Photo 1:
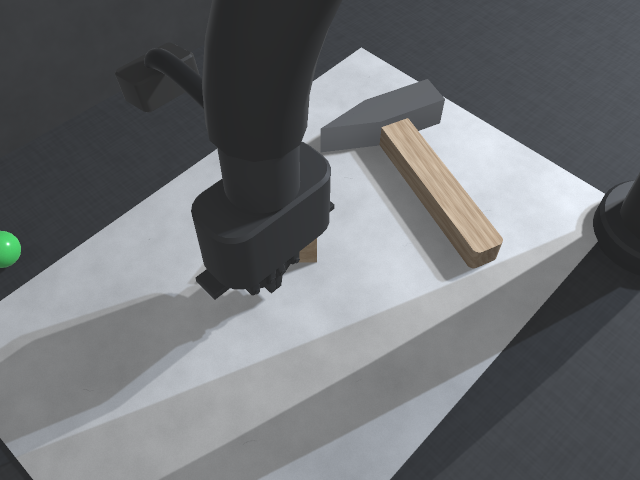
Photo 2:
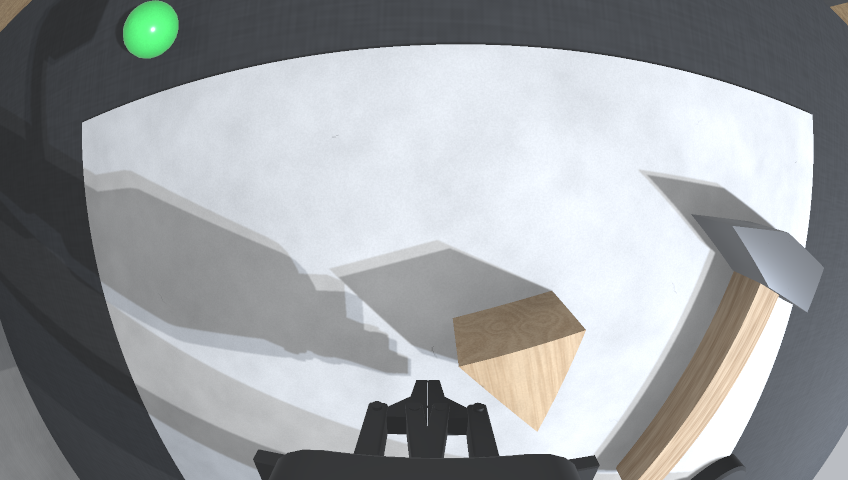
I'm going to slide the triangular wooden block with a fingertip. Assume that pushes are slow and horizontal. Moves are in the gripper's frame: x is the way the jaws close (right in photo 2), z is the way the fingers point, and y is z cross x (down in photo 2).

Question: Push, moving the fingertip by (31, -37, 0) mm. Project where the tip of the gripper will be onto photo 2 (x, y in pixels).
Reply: (503, 318)

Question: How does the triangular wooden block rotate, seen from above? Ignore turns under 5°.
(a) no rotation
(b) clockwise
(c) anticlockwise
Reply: b
